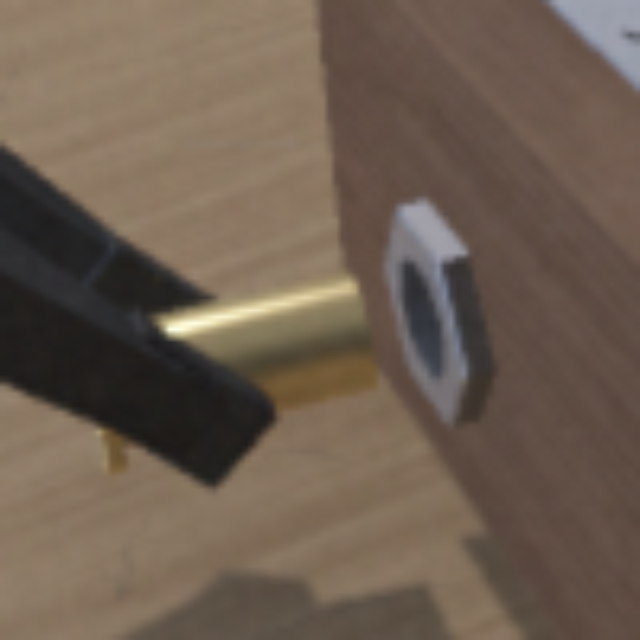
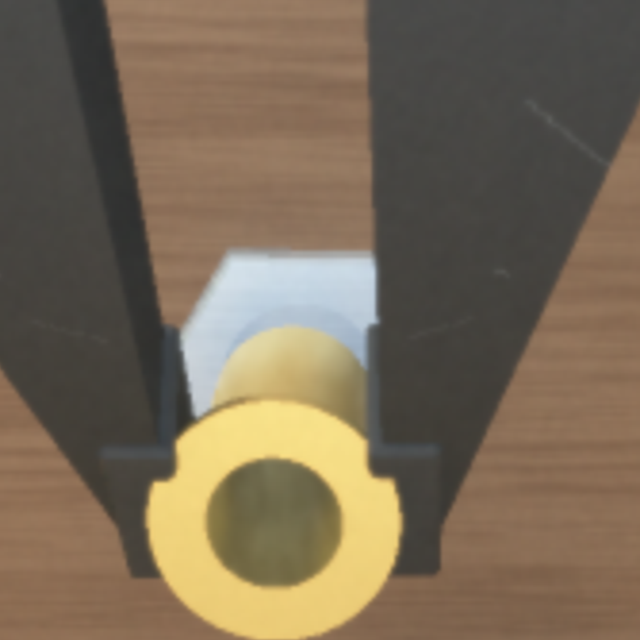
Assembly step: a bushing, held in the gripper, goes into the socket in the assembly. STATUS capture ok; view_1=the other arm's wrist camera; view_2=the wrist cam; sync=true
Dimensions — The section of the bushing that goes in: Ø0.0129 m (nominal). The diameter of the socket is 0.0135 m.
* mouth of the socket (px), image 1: (421, 319)
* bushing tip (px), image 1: (360, 331)
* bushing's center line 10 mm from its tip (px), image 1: (269, 352)
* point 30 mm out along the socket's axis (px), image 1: (150, 392)
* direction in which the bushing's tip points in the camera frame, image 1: [0.96, -0.22, 0.17]
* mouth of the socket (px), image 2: (301, 383)
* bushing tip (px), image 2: (294, 403)
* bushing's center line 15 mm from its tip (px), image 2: (284, 460)
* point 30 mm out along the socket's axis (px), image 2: (321, 488)
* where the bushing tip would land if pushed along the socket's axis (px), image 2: (290, 383)
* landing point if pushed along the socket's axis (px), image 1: (418, 315)
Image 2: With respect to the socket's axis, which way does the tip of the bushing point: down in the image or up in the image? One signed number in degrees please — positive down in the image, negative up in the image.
-1
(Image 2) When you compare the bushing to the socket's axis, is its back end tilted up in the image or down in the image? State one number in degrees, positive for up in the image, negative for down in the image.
-1
